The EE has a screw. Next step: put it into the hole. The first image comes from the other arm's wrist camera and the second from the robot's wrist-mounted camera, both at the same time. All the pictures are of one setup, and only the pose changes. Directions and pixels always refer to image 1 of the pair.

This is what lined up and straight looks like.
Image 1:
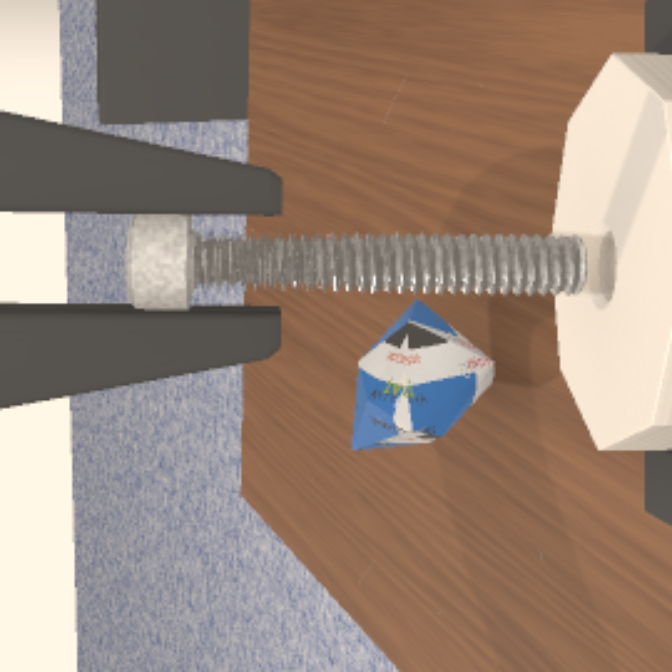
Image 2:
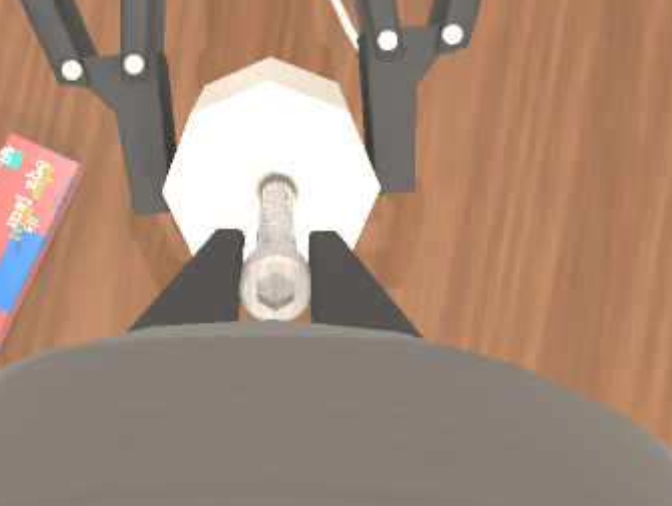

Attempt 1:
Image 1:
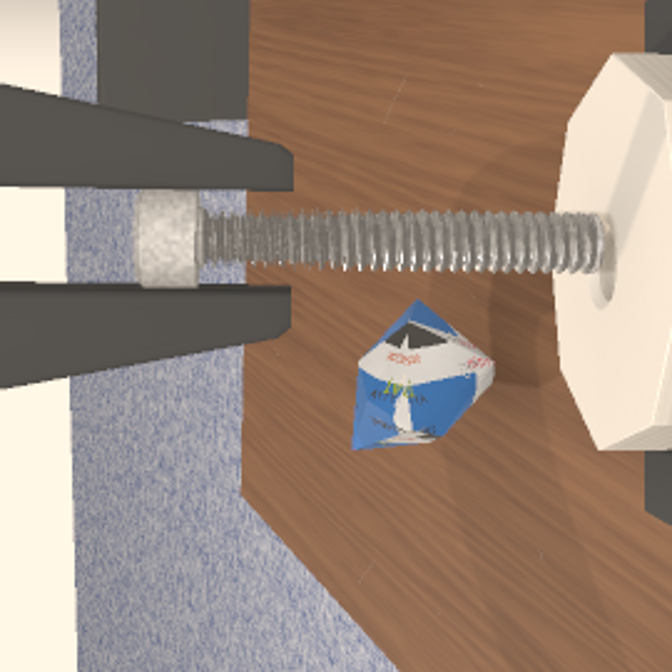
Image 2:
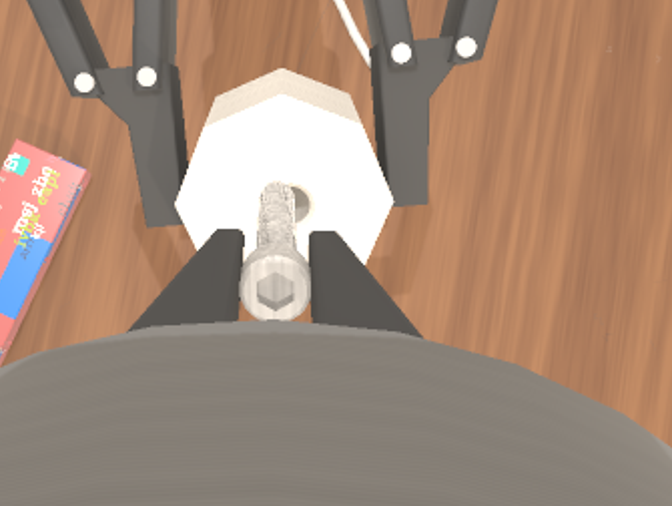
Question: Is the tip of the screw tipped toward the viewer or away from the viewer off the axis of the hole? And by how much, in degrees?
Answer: 0 deg
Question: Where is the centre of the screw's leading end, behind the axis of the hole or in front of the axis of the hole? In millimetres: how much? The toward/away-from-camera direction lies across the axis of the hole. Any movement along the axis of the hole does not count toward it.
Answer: in front, 3.0 mm
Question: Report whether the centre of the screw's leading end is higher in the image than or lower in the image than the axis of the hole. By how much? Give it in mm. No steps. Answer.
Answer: higher, 2.8 mm
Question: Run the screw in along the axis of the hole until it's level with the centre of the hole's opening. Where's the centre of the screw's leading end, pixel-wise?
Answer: [609, 243]
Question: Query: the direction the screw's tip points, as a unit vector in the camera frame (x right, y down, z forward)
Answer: [1.00, 0.01, 0.05]

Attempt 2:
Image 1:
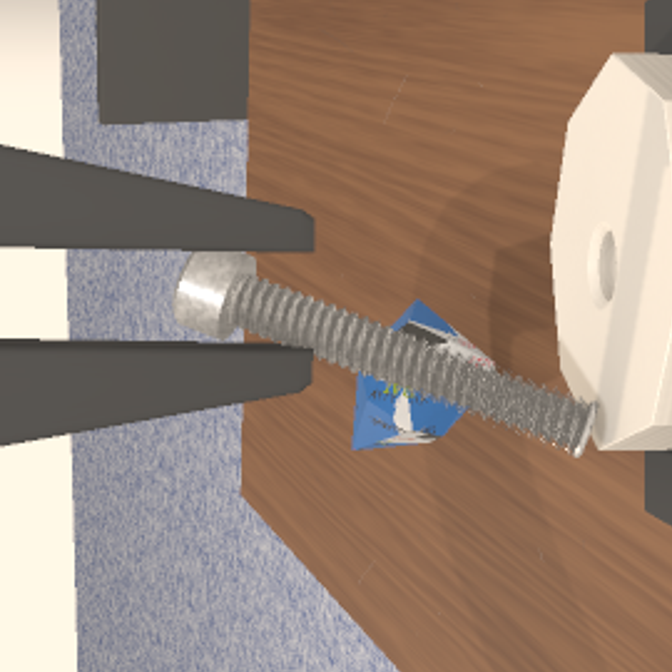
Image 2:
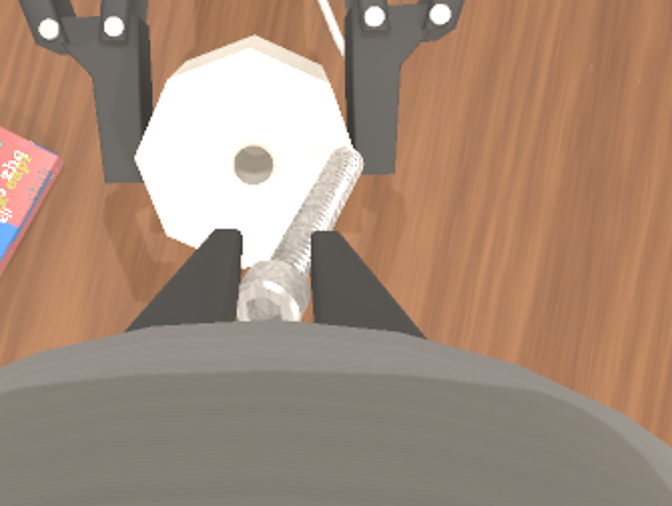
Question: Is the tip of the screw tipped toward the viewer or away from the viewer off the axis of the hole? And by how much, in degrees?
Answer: toward, 15 deg
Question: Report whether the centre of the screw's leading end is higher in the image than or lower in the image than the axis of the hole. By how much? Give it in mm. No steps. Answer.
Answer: lower, 21.1 mm
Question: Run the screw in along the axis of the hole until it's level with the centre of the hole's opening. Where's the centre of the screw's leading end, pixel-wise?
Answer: [601, 430]
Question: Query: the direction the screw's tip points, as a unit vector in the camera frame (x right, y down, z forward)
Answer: [0.92, 0.33, -0.22]
